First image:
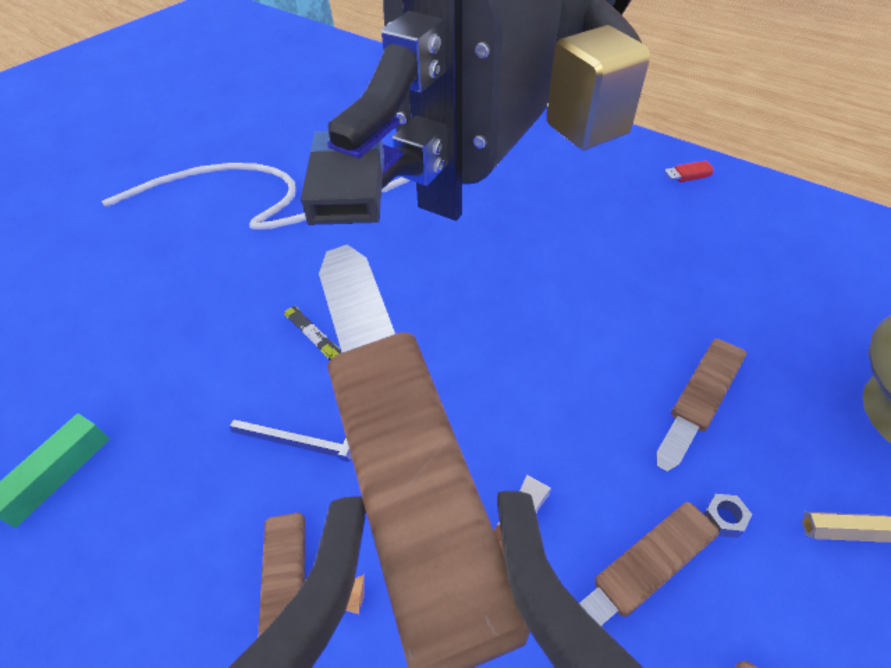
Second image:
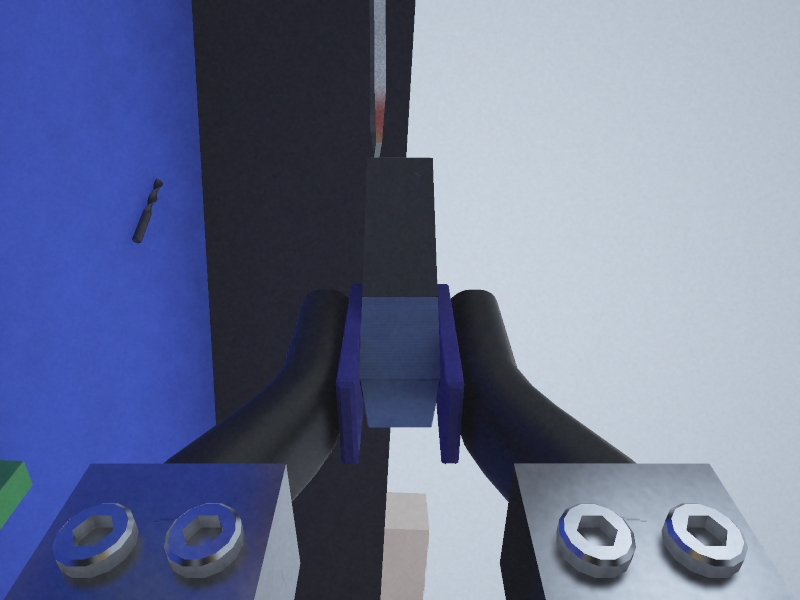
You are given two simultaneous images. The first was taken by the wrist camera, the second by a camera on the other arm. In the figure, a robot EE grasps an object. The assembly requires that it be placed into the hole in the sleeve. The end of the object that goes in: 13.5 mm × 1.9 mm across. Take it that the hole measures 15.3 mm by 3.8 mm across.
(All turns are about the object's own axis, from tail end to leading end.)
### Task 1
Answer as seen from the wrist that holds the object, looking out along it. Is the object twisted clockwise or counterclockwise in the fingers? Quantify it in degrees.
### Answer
Counterclockwise, 6.0°
